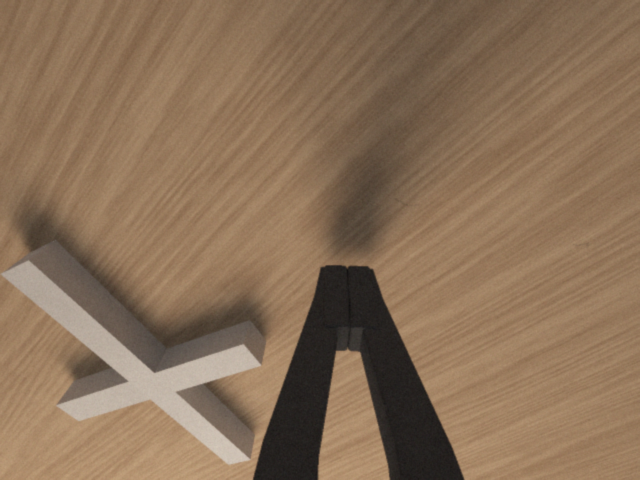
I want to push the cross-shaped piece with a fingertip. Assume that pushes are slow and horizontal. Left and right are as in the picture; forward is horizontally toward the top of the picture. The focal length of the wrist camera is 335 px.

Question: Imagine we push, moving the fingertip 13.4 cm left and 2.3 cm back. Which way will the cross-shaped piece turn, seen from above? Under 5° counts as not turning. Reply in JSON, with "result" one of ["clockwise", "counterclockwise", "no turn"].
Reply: {"result": "counterclockwise"}

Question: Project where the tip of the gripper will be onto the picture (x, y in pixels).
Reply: (41, 313)

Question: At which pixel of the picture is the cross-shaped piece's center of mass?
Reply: (158, 373)
